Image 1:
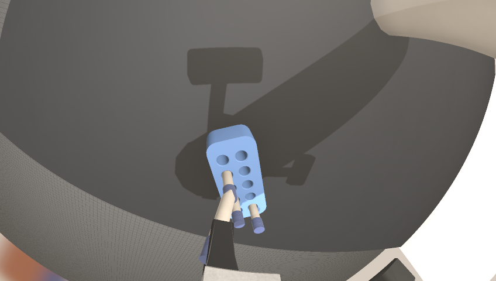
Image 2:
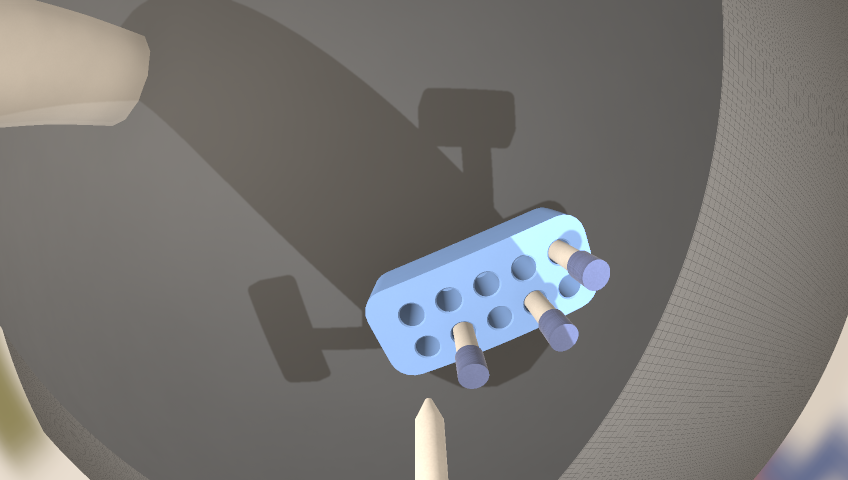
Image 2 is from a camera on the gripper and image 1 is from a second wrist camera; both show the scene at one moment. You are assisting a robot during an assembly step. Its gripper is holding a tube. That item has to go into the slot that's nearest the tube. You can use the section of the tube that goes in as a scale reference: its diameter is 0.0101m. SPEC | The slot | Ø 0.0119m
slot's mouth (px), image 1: x=222, y=160
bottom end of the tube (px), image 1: x=230, y=190
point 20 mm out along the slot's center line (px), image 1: x=224, y=172
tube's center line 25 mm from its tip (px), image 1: x=224, y=212
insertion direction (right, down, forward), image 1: [-0.18, -0.43, 0.88]
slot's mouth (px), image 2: x=428, y=347
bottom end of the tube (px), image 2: x=428, y=399
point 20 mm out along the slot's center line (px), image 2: x=428, y=370
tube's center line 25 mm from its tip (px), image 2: x=430, y=461
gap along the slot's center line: 44.3 mm
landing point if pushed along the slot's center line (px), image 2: x=428, y=341
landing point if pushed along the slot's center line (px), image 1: x=225, y=161
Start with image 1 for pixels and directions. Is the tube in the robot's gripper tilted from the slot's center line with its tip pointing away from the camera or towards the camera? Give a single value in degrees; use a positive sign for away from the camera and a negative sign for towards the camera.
3
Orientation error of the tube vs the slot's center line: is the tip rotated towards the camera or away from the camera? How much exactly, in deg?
away, 3°
